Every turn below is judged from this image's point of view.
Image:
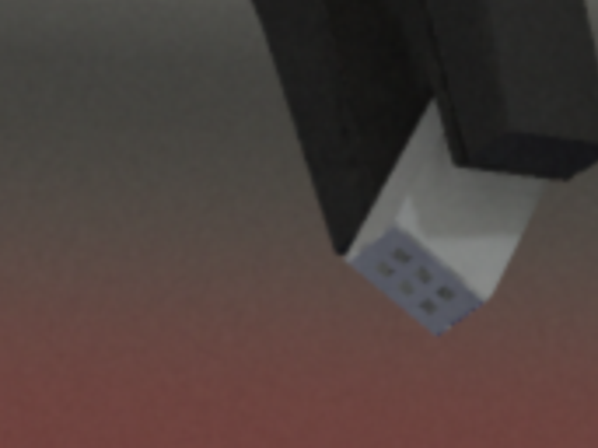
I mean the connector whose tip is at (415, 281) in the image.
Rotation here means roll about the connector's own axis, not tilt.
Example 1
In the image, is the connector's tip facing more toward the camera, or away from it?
toward
